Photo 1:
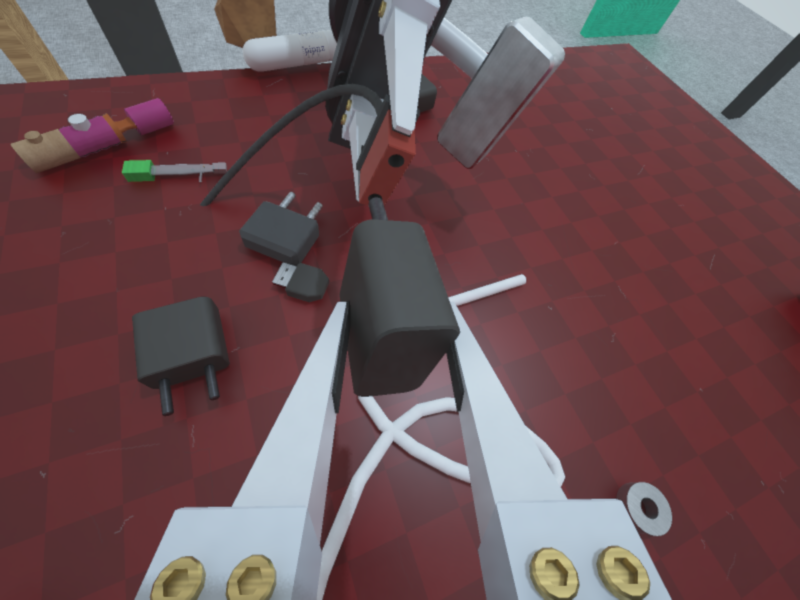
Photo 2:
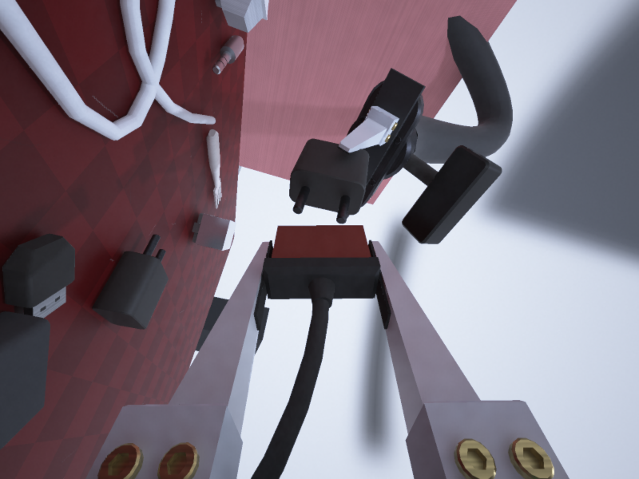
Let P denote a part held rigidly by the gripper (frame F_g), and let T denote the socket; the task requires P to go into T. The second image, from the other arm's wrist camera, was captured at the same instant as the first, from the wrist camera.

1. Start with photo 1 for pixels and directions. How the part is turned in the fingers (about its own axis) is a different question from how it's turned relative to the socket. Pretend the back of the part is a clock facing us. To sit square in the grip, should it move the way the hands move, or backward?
It should move backward, 15°.
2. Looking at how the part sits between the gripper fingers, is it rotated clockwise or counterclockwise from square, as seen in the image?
Clockwise
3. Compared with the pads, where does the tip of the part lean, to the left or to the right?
left
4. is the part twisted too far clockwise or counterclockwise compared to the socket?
counterclockwise
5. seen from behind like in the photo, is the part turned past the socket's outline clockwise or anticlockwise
anticlockwise
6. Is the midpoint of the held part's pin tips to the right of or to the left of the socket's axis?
left
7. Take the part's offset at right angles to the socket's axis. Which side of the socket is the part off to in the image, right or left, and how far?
Left, 5.1 mm
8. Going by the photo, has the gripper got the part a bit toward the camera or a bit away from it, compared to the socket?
A bit toward the camera, 1.8 mm.
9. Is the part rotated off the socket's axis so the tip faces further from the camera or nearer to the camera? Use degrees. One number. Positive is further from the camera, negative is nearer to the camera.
8
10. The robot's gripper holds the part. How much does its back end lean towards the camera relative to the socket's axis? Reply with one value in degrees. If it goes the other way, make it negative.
8
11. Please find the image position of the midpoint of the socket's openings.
(385, 181)
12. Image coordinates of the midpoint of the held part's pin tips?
(369, 226)
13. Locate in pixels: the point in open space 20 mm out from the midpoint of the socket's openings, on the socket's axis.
(384, 225)
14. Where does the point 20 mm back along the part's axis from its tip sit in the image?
(380, 274)
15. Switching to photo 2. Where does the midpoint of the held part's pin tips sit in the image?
(319, 215)
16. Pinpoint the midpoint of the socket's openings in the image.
(320, 236)
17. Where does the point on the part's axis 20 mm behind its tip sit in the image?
(326, 189)
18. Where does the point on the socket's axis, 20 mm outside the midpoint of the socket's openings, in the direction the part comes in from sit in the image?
(319, 207)
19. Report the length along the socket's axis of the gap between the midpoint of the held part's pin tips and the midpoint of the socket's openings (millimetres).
22.0 mm
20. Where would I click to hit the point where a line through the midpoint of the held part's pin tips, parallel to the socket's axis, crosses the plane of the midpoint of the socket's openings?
(319, 248)
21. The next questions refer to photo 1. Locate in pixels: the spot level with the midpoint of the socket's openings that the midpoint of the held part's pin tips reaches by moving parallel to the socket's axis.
(370, 176)
